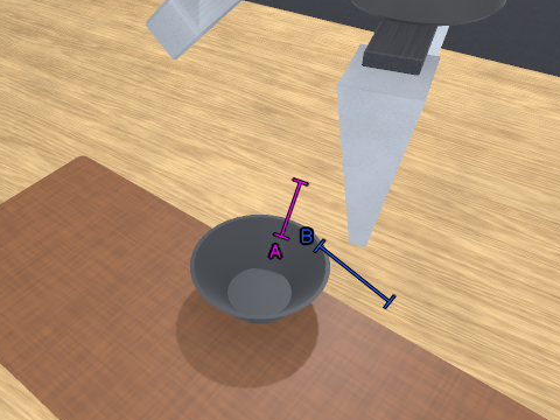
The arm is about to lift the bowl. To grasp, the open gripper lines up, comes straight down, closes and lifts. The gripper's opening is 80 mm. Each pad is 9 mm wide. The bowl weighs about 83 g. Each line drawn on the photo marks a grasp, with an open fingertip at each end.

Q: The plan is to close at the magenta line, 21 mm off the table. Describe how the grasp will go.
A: A finger hits the bowl on the way in.
